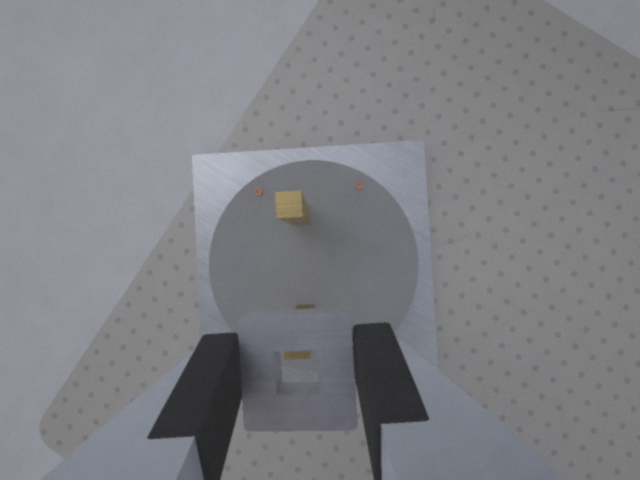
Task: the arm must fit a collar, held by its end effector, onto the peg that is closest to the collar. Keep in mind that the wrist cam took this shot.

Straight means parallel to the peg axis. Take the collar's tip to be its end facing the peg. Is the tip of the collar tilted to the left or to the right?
The tip is tilted to the right.

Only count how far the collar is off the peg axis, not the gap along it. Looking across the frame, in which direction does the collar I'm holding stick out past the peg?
To the right.

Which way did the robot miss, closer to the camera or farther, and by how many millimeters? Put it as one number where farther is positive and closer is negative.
-6.9 mm

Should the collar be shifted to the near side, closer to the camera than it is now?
No

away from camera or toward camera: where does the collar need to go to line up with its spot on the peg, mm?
away from camera, 6.9 mm
